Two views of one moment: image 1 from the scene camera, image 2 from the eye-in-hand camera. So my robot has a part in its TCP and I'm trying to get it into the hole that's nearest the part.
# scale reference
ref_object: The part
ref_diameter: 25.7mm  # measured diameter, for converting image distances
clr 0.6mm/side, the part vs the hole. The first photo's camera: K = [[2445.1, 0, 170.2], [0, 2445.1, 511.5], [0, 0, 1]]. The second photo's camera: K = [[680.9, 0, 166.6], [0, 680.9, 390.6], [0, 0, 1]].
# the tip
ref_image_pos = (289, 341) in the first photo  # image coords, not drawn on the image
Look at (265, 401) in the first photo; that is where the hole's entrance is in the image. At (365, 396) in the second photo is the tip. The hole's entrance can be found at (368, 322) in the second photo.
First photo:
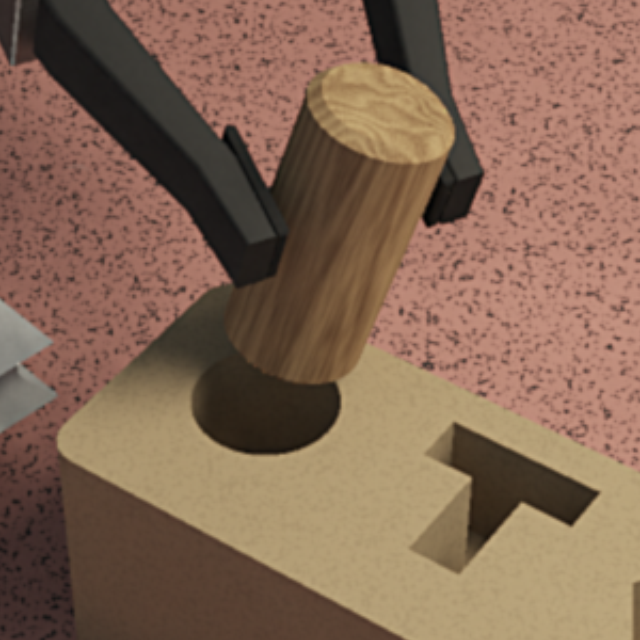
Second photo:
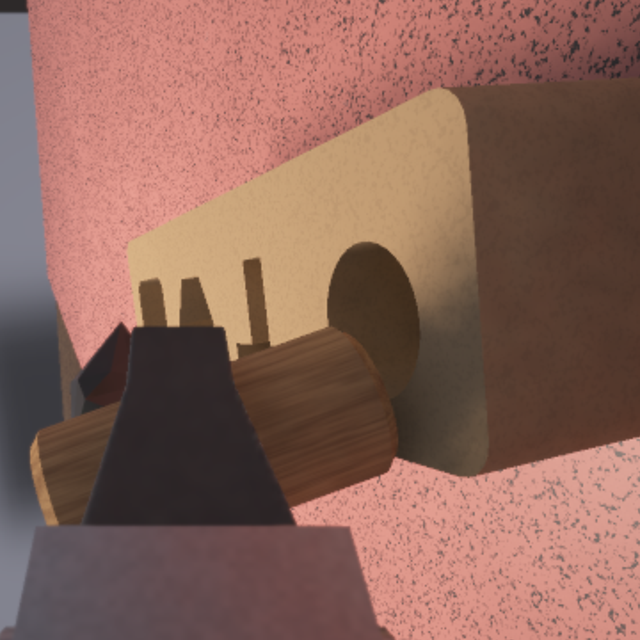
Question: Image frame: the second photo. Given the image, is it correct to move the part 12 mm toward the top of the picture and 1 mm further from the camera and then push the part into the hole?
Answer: No. Tilt the part's back end 10° toward the top of the picture and 14° nearer to the camera, pivoting on its tip. Then make that move, and guide it straight in.
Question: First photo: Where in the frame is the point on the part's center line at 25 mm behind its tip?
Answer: (331, 236)
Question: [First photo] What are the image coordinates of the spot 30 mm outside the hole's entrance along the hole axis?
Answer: (264, 275)
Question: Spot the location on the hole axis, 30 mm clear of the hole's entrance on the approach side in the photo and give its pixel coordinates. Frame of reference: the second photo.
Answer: (201, 348)
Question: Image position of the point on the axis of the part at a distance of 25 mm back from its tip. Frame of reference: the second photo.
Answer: (222, 447)
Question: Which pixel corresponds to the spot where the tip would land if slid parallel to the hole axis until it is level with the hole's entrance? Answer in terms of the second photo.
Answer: (385, 392)
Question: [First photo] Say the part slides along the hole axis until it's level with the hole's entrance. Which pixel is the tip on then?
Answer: (289, 356)
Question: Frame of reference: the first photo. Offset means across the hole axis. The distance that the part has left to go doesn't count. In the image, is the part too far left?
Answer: No
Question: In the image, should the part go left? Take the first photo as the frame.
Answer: Yes
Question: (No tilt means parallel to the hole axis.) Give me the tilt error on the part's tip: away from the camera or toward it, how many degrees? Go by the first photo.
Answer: Toward the camera, 3°
